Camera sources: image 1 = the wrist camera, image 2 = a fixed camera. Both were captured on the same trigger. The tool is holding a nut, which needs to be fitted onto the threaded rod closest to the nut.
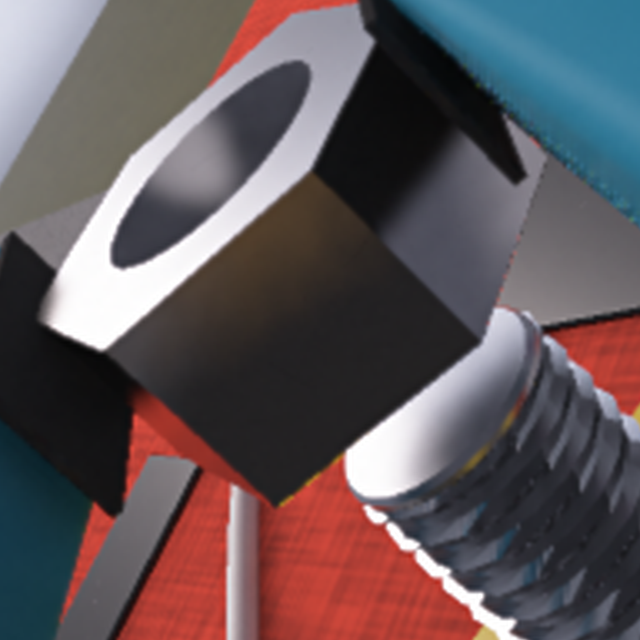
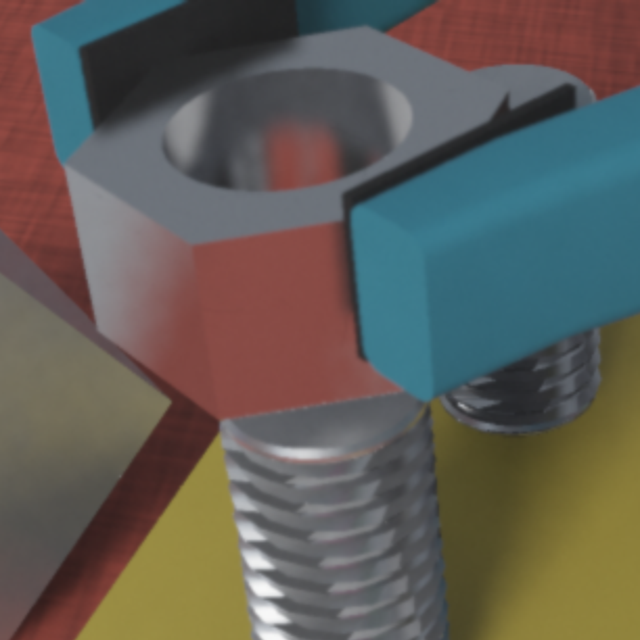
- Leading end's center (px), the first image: [362, 314]
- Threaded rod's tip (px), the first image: [434, 398]
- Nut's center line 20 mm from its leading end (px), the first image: [211, 165]
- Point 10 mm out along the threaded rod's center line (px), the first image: [362, 328]
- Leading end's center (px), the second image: [306, 299]
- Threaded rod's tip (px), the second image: [321, 388]
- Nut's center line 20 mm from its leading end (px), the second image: [286, 130]
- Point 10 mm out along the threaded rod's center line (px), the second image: [312, 311]
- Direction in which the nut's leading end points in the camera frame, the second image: [0.14, 0.77, 0.62]
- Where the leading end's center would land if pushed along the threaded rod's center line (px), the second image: [316, 384]
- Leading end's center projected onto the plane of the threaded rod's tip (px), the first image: [442, 392]
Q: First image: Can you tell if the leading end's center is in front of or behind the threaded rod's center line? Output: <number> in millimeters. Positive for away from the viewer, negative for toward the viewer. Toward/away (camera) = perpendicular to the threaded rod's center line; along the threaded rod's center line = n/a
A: -0.3
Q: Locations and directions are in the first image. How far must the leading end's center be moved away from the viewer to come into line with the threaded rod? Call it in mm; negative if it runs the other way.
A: 0.3
